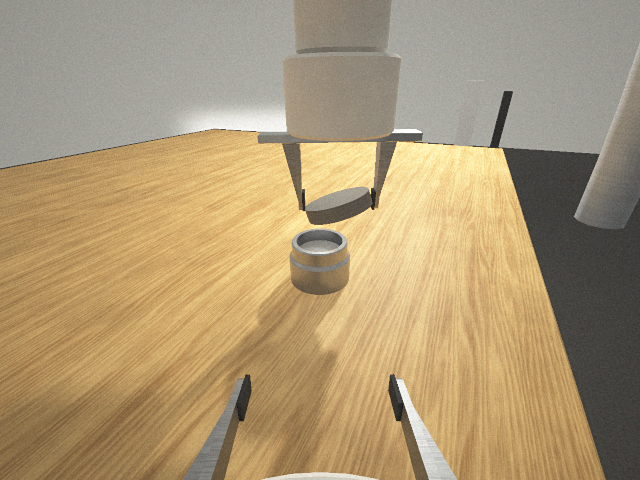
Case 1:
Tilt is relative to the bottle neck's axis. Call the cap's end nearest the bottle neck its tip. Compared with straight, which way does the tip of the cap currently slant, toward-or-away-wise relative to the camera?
Toward the camera
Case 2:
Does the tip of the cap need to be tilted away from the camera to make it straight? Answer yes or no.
yes
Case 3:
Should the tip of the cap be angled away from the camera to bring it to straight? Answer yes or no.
yes
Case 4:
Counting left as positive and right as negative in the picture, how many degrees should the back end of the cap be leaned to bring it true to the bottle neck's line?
-17°
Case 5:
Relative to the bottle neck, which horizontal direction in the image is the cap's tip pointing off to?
Right
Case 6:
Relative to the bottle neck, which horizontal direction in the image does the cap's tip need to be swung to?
Left
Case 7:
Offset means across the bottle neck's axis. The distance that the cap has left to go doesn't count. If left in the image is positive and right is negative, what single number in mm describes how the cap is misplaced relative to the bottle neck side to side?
-17 mm
